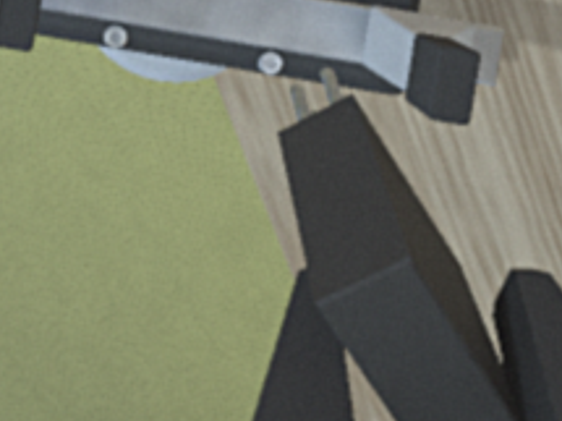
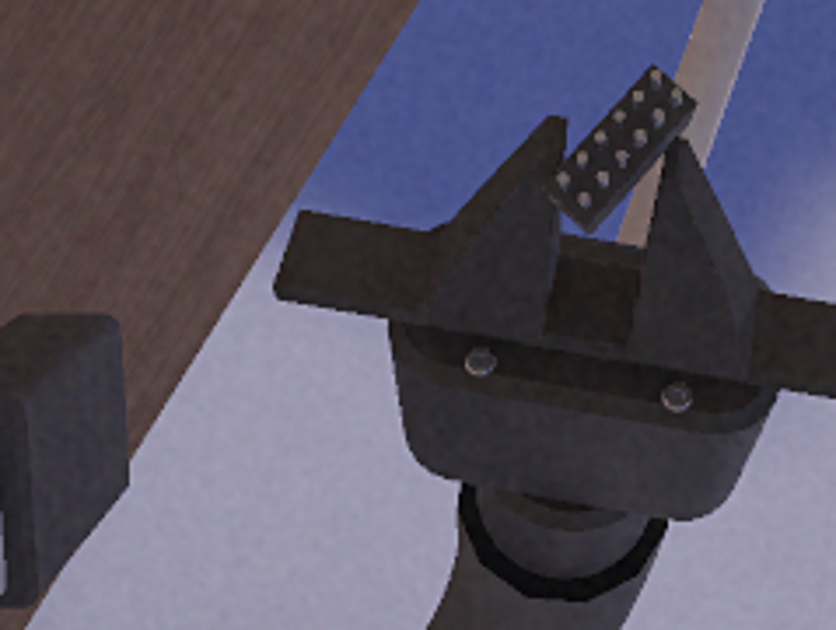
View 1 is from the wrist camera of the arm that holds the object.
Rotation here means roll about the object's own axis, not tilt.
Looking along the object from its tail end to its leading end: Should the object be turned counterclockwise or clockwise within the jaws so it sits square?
Clockwise
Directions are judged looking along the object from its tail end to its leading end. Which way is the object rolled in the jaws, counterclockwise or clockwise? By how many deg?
Counterclockwise, 32°
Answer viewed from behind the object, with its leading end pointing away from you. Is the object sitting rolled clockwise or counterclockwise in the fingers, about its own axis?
Counterclockwise
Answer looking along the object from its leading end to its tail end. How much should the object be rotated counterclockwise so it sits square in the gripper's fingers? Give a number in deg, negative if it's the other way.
32
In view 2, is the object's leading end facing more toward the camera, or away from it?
Toward
